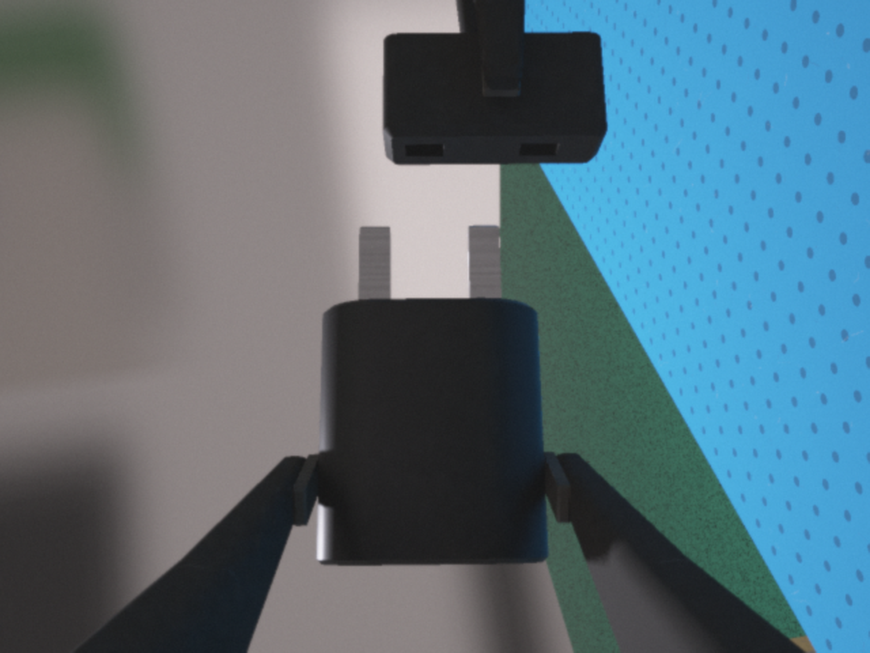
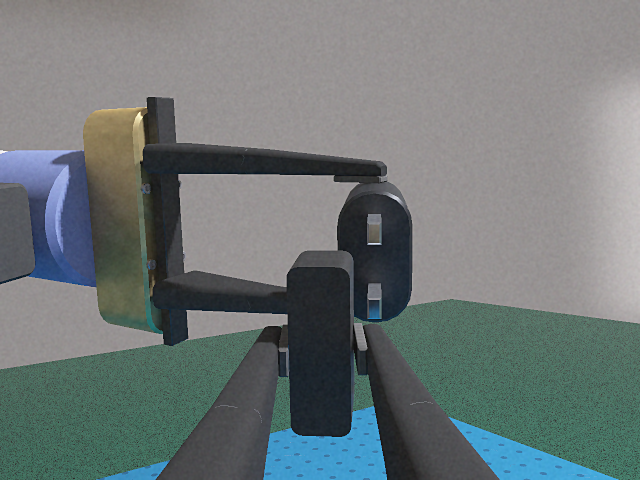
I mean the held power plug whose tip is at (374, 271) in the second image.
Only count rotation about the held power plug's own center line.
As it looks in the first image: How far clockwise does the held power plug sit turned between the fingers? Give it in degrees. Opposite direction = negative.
0
